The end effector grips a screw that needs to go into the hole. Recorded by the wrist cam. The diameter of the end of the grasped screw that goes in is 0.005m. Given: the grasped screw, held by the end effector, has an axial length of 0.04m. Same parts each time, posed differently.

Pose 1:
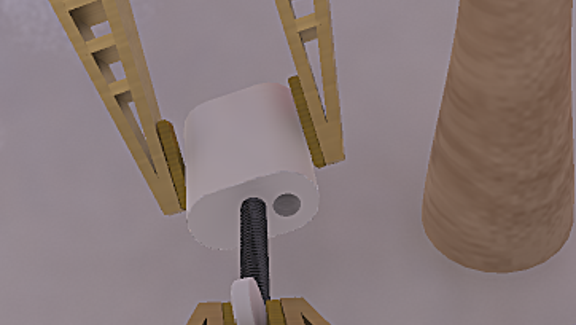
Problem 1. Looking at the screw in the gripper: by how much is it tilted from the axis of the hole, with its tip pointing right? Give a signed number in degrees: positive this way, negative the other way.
+3
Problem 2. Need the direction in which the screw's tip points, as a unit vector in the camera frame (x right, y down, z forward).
[0.03, -0.61, 0.79]

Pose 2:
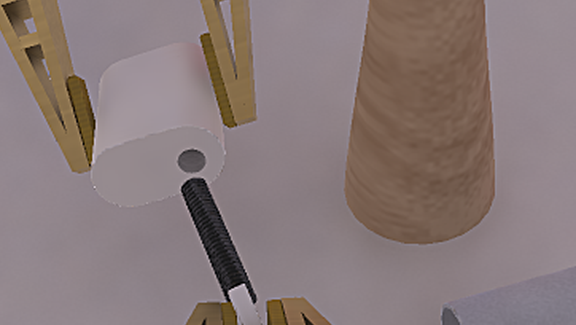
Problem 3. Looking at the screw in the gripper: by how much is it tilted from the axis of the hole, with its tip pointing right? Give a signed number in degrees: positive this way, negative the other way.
-16
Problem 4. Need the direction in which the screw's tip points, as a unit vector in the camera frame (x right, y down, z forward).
[-0.31, -0.73, 0.61]

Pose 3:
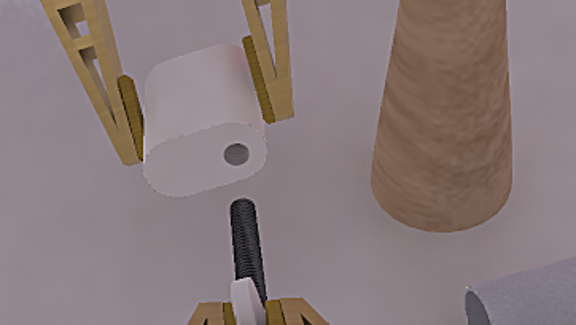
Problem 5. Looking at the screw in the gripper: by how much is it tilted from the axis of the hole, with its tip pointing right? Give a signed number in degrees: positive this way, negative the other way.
0
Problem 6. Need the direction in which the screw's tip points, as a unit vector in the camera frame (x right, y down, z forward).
[-0.03, -0.60, 0.80]

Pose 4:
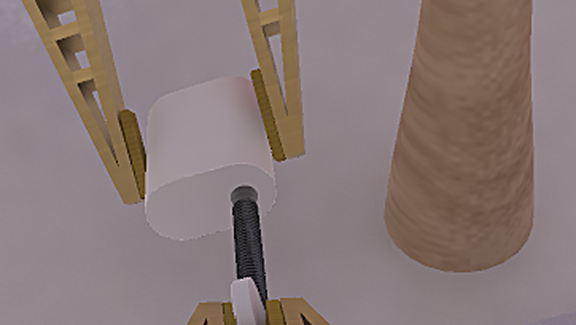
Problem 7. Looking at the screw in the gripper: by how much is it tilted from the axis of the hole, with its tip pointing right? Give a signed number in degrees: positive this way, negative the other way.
0
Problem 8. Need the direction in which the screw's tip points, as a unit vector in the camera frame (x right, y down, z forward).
[-0.02, -0.60, 0.80]

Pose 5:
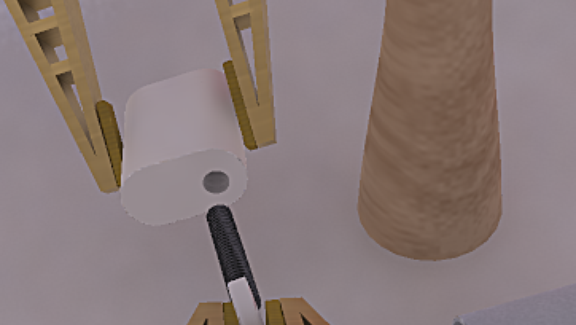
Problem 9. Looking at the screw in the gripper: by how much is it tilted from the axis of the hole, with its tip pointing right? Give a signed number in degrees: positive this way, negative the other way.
-7
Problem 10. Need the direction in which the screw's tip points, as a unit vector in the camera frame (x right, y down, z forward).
[-0.16, -0.57, 0.81]

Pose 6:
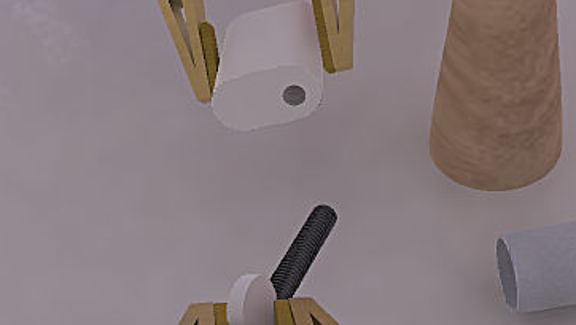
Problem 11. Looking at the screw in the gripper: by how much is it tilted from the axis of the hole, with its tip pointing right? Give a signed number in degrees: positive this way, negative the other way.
+18
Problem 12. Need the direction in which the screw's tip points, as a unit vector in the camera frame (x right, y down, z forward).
[0.41, -0.56, 0.72]

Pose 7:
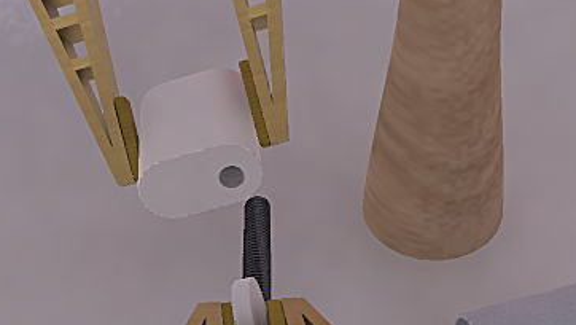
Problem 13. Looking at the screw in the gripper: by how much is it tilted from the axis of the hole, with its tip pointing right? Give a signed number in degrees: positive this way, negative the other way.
+5
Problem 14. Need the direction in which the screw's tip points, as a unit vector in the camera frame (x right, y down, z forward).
[0.05, -0.62, 0.79]

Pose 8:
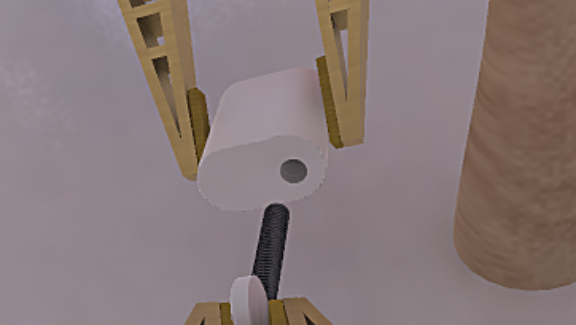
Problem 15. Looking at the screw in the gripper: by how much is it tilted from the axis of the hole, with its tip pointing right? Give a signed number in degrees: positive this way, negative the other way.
0
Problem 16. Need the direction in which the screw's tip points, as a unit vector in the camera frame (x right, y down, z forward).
[0.16, -0.57, 0.81]
